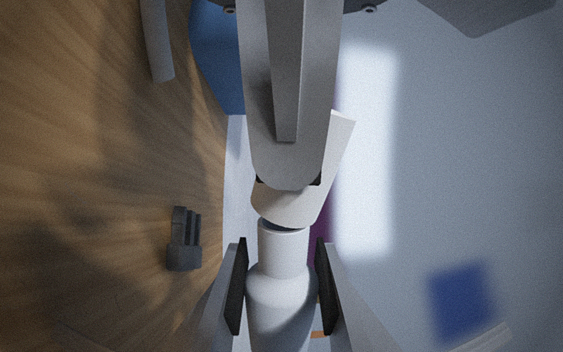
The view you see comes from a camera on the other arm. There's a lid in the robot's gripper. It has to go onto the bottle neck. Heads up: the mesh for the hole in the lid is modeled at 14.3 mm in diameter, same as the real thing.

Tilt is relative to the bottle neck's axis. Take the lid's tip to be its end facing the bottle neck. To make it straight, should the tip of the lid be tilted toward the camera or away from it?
The tip should be tilted 9.5° toward the camera.

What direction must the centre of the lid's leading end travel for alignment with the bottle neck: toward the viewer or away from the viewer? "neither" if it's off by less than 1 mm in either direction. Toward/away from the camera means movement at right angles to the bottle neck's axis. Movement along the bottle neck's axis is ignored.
neither

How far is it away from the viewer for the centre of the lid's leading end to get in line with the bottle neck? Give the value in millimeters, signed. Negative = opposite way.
0.3

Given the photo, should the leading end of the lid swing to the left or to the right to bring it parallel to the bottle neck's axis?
Right

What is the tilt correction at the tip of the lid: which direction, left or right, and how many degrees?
Right, 15.0°
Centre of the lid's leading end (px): [283, 206]
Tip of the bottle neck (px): [283, 221]
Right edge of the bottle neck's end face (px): [309, 221]
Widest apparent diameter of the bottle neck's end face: 53 px
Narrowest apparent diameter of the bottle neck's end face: 23 px
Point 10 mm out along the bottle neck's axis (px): [284, 183]
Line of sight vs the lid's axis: 59.4°
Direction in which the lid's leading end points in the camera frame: [-0.28, 0.88, 0.40]
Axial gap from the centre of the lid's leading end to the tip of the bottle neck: 4.1 mm
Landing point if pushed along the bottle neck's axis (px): [283, 221]
